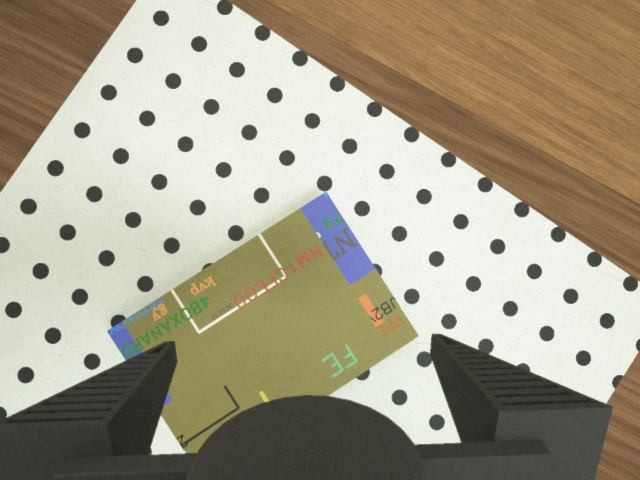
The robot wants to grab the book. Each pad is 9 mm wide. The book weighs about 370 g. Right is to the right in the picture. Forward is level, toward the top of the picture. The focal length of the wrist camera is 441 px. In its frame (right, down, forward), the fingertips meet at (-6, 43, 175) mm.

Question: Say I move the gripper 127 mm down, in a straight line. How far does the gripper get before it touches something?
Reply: All the way

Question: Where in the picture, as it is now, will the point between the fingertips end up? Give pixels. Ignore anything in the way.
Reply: (304, 306)

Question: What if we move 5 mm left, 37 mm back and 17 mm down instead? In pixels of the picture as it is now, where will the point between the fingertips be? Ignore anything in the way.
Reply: (292, 424)

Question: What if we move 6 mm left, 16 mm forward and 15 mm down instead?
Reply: (291, 301)

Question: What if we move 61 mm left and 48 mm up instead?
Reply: (87, 387)
